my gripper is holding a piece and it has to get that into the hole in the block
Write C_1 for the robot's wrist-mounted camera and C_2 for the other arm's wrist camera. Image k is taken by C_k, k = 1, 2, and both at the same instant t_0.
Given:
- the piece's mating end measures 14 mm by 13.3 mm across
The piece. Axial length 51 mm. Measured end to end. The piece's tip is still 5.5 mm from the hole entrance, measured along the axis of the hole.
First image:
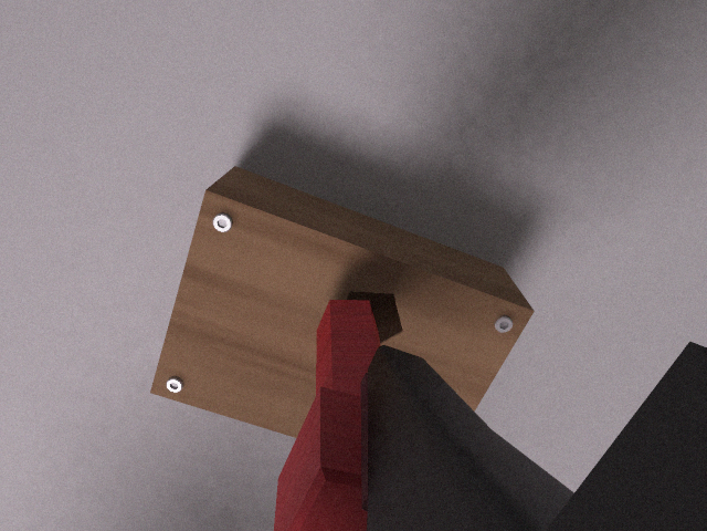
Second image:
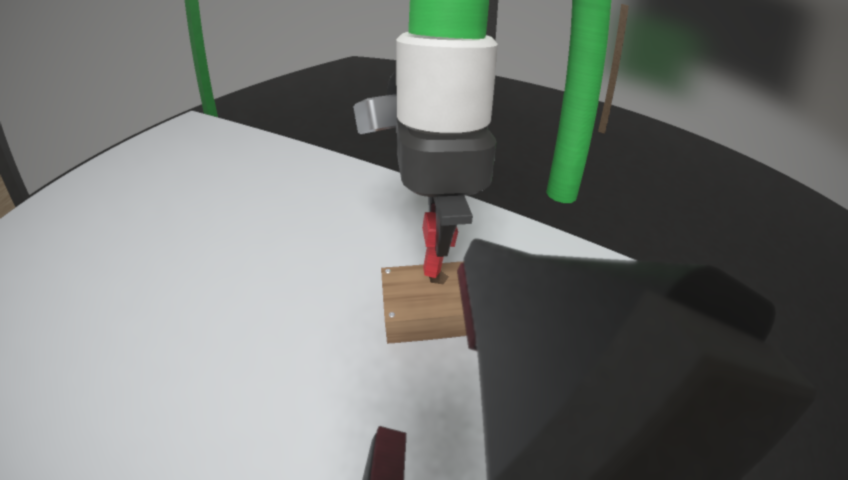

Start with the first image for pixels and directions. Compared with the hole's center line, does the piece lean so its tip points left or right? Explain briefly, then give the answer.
Tip at [347, 320]
30 mm back along its center line: [356, 419]
If it were straight, that would be at [343, 406]
The difference has a component of 12.8 px right
At about 5.87 px/mm, that's 12.8 / 5.87 = 2.2 mm
Its tail end leans asin(2.2 / 30) = 4° that way, so its tip points left
=> Left
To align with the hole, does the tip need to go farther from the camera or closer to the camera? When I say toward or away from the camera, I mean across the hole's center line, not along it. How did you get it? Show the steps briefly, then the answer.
The first image: tip at [347, 320], hole at [369, 319]
The second image: tip at [431, 272], hole at [438, 277]
Let g be the gap along the axis, d the offset away from the first image's camera, and s the offset to the right in the first image
s ≈ -5.1 mm
In the first image it looks 0.0 mm out along the axis: 0.48 g + 0.88 d + 0.04 s = 0.0
In the second image it looks 3.7 mm out along the axis: 0.72 g - 0.59 d + 0.38 s = 3.7
Solving: g = 5.5 mm, d = -2.8 mm
=> Farther
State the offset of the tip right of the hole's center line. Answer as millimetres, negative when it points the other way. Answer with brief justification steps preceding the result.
Tip at [347, 320], hole at [369, 319]
Gap along the axis ≈ 5.5 mm
Pushed straight in, it lands at [348, 309]
Its miss has a component of 21.3 px left
Scale that way ≈ 4.21 px/mm
Offset = 21.3 / 4.21 = 5.1 mm
=> -5.1
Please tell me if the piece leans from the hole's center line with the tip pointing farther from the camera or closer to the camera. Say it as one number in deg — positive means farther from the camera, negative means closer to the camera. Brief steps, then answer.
Tip at [347, 320]
30 mm back along its center line: [356, 419]
If it were straight, that would be at [343, 406]
The difference has a component of 13.7 px farther from the camera
At about 4.75 px/mm, that's 13.7 / 4.75 = 2.9 mm
Its tail end leans asin(2.9 / 30) = 6° that way, so its tip points closer to the camera
=> -6
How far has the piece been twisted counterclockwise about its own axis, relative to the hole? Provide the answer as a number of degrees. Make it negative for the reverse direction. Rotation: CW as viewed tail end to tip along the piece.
0
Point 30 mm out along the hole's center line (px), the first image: [372, 399]
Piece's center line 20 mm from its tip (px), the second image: [434, 253]
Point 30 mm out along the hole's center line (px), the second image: [439, 247]
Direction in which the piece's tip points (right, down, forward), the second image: [-0.12, 0.75, 0.65]
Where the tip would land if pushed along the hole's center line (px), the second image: [430, 277]
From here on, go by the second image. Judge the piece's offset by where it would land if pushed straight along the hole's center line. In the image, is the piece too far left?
Yes
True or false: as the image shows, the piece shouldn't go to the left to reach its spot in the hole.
True
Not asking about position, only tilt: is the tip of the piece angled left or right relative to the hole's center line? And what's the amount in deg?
Left, 6°
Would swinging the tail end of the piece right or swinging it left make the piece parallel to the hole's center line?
Left
